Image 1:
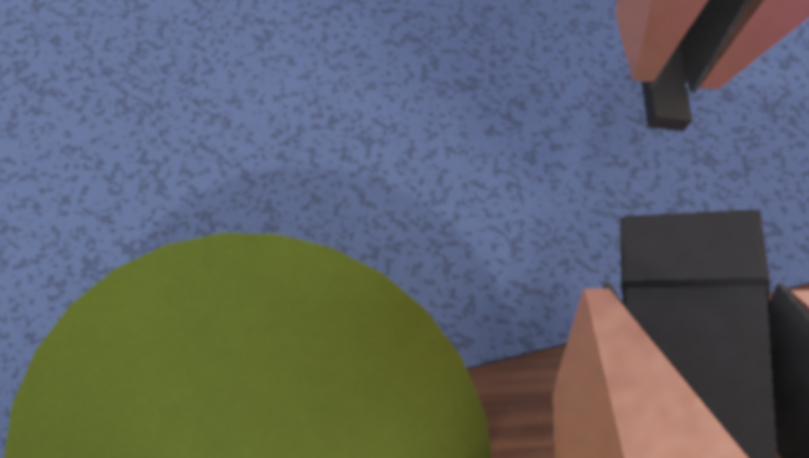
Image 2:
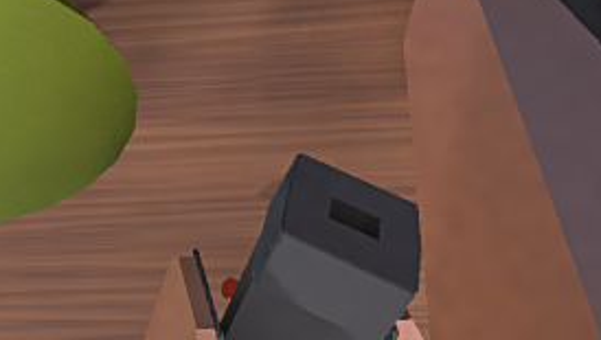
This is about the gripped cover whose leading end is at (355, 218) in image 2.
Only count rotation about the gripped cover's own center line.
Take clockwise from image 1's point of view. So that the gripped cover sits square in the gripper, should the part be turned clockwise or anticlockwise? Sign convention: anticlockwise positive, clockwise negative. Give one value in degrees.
-24
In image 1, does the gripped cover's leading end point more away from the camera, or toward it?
Away
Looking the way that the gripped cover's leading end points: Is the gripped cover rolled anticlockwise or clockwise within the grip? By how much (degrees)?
24 deg anticlockwise
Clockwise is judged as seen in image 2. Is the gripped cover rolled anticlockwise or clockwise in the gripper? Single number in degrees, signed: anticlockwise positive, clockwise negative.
-24
